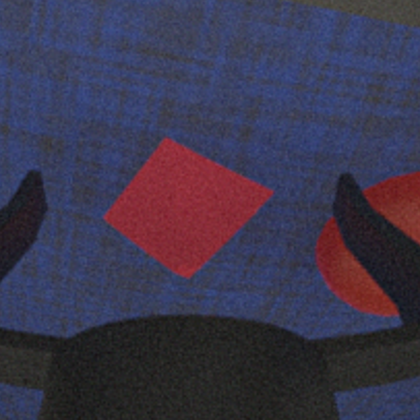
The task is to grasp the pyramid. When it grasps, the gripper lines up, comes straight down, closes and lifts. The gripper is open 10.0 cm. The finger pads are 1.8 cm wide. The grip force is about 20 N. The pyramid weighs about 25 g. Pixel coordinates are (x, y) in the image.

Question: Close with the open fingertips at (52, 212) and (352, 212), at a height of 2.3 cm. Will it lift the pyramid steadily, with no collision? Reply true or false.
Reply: false
